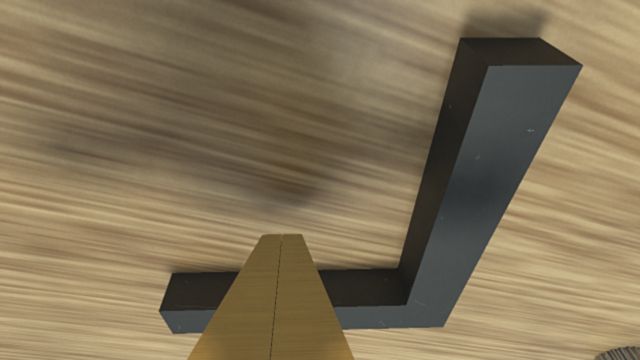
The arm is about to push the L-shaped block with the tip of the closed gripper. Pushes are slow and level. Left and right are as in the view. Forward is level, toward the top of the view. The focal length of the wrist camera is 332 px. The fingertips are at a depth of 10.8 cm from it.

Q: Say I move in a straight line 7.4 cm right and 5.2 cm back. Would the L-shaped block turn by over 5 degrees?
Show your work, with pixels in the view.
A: The push goes from (282, 237) to (463, 310).
In the view, it goes mostly right.
The center of mass is at (365, 263). Projected to the push's height, it's at (366, 268).
The push's line passes through the center of mass.
Pushing right, through the center of mass, slides it with almost no turn.
Answer: No.
